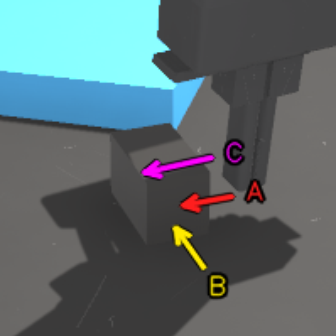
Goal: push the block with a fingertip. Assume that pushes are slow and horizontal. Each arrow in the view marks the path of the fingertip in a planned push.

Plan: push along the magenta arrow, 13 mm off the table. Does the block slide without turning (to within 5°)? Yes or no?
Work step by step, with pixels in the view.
The push goes from (211, 157) to (145, 172).
In the view, it goes mostly left.
The center of mass is at (158, 182). Projected to the push's height, it's at (158, 193).
The push's line passes above the center of mass.
Pushing left, above the center of mass, turns it counterclockwise.
Answer: No
